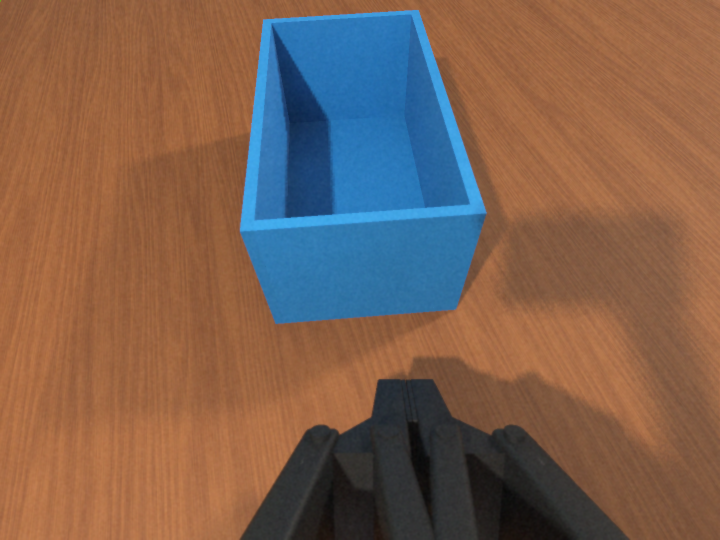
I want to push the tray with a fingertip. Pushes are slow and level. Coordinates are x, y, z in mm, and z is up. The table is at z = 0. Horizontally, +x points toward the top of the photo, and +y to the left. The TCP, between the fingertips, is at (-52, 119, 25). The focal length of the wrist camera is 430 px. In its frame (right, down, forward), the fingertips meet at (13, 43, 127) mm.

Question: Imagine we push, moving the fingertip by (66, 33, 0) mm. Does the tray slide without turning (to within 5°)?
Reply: No.

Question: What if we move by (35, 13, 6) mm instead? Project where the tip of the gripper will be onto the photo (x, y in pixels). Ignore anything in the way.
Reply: (359, 302)
